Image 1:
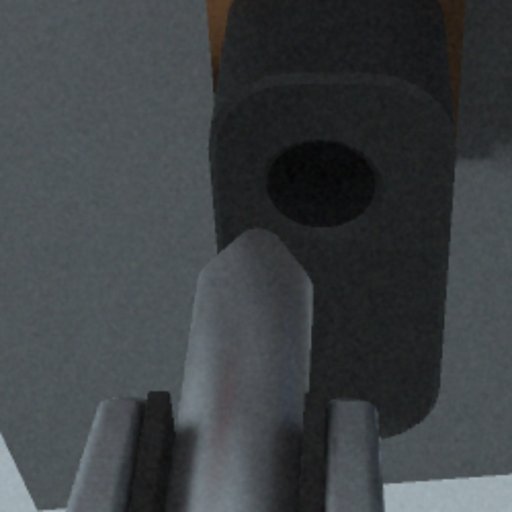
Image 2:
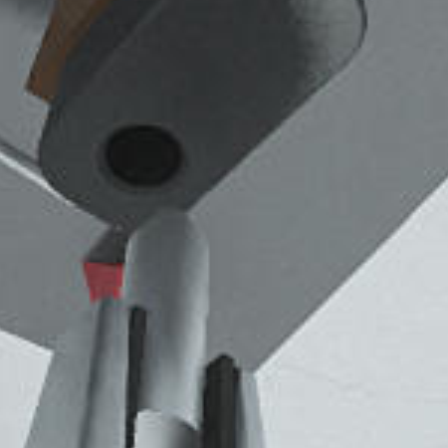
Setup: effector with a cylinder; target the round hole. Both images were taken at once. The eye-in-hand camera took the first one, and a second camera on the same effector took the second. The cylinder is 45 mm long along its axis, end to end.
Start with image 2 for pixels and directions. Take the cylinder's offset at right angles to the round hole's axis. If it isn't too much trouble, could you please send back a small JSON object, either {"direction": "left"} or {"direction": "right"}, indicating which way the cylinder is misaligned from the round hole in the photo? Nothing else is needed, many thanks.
{"direction": "right"}
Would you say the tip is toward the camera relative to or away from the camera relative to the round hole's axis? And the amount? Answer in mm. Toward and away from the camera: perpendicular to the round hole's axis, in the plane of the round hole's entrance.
Away, 3.6 mm
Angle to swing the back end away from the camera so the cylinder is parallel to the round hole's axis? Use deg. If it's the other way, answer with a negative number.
0
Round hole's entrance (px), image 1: x=320, y=191
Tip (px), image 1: x=259, y=246
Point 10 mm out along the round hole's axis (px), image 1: x=318, y=244
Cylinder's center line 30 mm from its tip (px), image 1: x=240, y=442
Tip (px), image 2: x=171, y=219
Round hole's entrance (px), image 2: x=142, y=160
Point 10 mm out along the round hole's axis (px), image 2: x=137, y=197
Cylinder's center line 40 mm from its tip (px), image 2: x=153, y=413
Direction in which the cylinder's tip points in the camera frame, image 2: [0.03, -0.66, 0.75]
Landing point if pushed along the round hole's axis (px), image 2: x=174, y=181
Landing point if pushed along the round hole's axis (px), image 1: x=264, y=191
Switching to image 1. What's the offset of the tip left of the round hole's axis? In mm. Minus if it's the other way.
6.9
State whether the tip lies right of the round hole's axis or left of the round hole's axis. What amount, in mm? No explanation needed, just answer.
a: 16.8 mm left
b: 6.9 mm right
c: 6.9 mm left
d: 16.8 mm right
c
